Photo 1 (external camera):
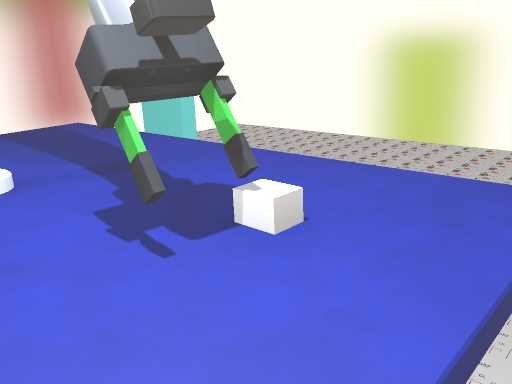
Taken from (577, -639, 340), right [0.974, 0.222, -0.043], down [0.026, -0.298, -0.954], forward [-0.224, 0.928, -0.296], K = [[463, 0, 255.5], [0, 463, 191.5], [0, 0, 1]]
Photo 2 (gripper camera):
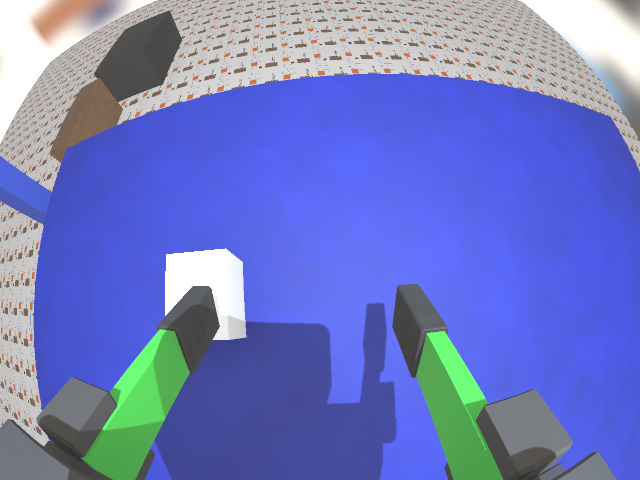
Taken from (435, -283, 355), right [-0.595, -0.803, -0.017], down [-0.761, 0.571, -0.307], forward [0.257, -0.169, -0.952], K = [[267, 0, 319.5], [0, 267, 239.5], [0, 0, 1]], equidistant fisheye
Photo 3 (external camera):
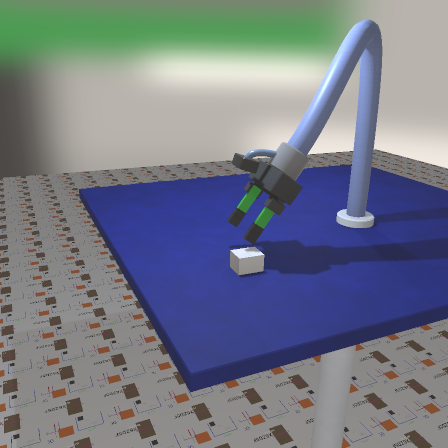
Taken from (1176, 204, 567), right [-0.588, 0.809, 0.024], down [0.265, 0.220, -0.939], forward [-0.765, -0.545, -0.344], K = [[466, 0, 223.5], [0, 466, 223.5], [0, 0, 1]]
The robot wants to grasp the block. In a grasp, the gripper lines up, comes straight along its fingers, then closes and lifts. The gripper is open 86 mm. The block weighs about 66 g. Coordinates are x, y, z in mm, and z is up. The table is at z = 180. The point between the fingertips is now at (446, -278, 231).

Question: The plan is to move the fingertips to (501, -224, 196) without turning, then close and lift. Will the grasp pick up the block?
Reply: Yes

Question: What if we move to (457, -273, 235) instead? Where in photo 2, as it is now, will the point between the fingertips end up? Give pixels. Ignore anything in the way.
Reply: (277, 295)

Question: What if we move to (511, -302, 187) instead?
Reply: (281, 214)
